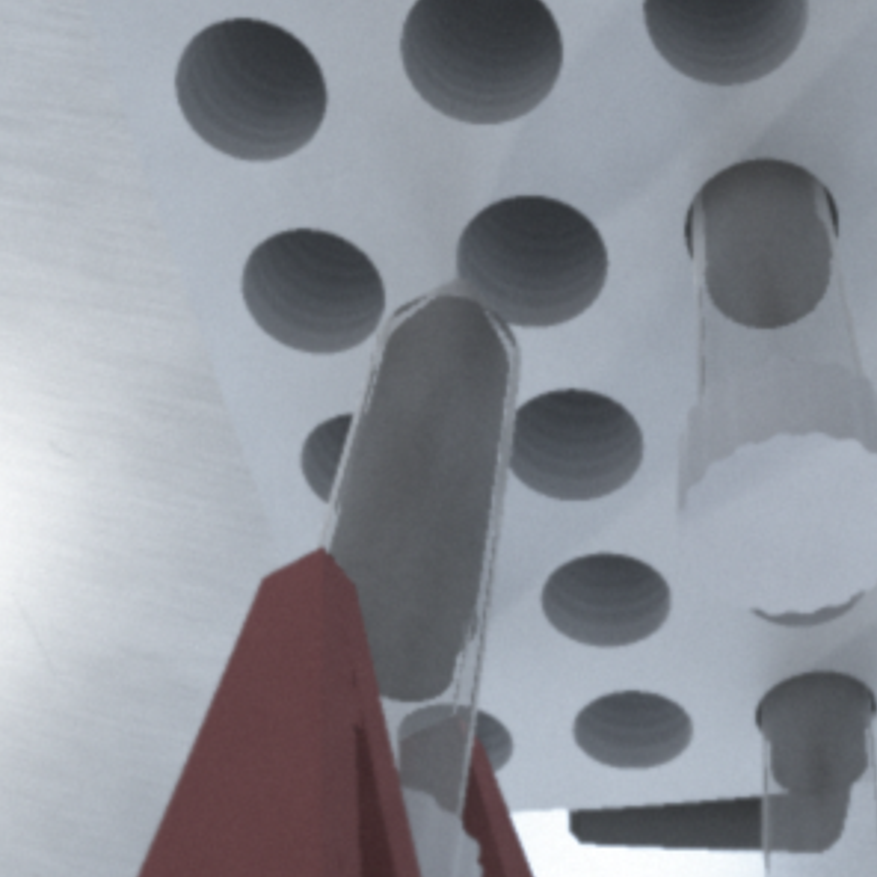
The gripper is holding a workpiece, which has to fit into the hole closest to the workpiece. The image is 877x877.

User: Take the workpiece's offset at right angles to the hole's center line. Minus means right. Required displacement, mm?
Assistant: -7 mm
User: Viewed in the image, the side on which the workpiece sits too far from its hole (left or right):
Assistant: Left
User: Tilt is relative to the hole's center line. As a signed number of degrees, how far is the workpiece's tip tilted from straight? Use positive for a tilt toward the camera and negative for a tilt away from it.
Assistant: -2°
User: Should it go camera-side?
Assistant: Yes.
